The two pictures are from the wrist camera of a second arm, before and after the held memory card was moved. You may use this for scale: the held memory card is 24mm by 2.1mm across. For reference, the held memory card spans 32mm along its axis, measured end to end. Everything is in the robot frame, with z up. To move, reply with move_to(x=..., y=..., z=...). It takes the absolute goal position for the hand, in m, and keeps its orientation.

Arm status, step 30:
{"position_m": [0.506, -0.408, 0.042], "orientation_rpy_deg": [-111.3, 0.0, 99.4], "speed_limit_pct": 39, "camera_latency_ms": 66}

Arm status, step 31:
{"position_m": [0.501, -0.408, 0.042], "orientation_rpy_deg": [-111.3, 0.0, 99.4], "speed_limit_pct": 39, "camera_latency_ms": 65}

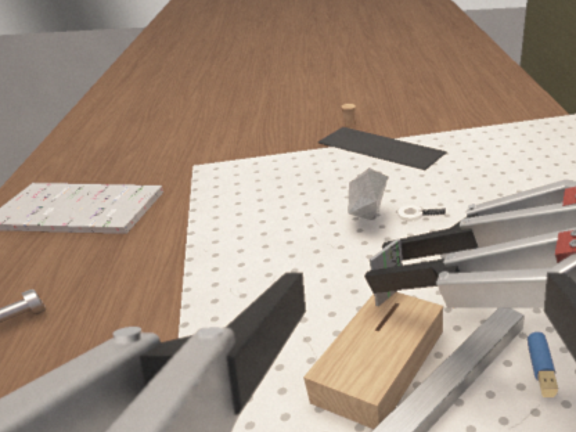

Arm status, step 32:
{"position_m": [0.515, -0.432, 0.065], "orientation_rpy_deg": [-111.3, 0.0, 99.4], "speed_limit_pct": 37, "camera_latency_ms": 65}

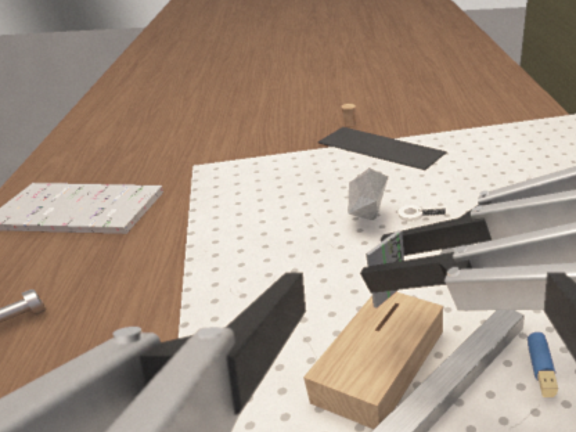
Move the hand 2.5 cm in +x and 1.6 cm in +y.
move_to(x=0.540, y=-0.416, z=0.065)

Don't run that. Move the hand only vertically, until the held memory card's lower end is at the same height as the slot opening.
move_to(x=0.515, y=-0.432, z=0.040)

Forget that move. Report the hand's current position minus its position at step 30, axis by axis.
[0.009, -0.024, 0.023]
